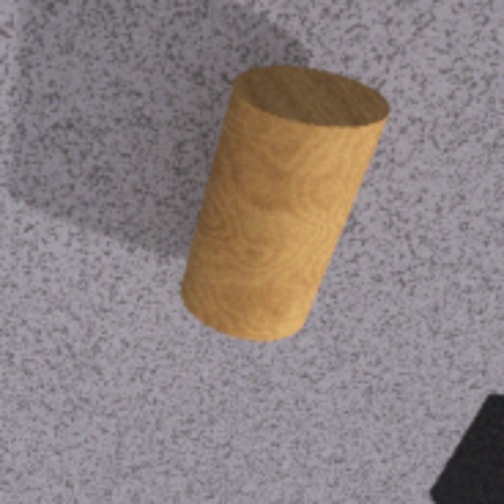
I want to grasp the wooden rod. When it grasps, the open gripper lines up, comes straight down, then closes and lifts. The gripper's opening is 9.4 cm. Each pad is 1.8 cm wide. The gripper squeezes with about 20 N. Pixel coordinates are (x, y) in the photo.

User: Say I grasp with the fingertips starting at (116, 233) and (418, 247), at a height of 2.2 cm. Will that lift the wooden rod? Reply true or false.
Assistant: true
